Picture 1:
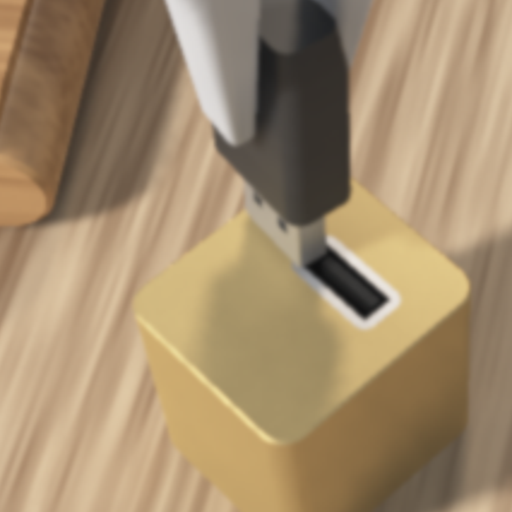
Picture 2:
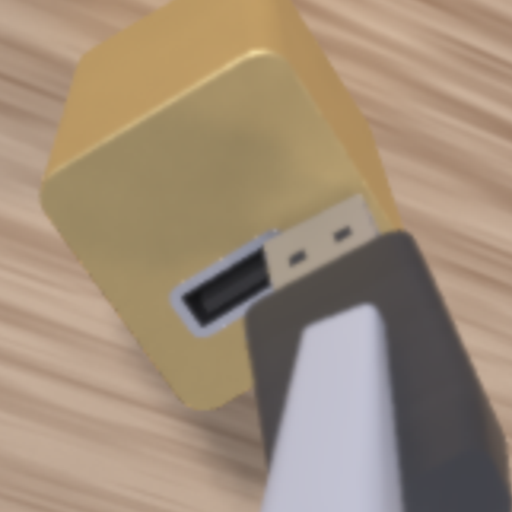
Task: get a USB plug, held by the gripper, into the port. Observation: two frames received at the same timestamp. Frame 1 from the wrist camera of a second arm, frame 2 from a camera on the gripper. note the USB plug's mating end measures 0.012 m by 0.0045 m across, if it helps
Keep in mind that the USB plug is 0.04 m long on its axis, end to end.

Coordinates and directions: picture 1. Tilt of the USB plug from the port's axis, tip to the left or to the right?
Left
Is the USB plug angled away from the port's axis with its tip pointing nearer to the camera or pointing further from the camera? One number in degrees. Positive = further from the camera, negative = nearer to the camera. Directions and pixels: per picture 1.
-5
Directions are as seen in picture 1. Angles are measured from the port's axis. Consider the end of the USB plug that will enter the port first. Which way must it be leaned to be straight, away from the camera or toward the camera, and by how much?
Away from the camera, 5°
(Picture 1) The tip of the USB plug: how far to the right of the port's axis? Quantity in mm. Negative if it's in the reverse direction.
-6.8
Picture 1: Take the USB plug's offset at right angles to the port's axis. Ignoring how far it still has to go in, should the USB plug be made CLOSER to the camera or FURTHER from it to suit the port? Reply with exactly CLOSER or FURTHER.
CLOSER
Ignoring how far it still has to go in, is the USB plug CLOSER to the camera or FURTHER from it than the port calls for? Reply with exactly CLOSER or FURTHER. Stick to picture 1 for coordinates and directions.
FURTHER
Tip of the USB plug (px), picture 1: [286, 232]
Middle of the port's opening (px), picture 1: [345, 281]
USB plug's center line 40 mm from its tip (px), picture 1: [271, 4]
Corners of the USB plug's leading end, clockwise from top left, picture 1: [245, 212], [273, 196], [327, 253], [299, 269]
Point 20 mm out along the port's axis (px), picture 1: [336, 189]
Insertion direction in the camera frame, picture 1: [-0.01, 0.50, 0.86]
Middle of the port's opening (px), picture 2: [238, 283]
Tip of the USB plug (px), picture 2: [319, 232]
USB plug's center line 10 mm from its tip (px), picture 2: [336, 287]
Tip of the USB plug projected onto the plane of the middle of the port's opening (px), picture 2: [319, 229]
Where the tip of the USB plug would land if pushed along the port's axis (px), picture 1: [286, 235]
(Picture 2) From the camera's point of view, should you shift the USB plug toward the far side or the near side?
The far side
